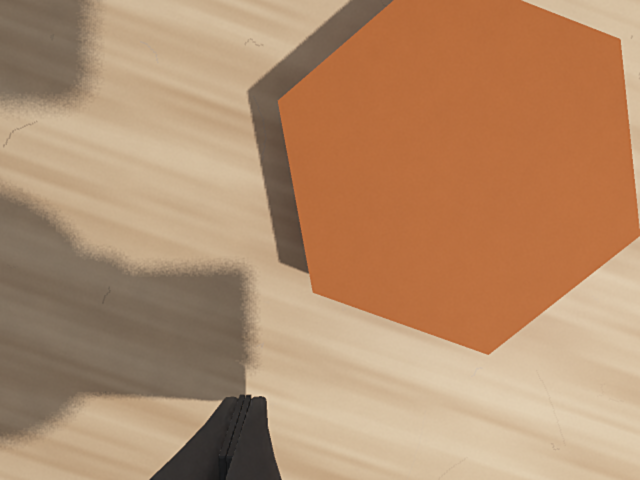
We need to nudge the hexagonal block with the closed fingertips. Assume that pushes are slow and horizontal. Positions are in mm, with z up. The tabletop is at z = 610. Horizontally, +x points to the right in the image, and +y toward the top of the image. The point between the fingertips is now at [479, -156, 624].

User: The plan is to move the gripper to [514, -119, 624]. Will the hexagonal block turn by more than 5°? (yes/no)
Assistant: no

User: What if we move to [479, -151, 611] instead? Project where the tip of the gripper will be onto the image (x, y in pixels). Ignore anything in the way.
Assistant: [252, 372]

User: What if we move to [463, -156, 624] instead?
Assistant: [177, 411]
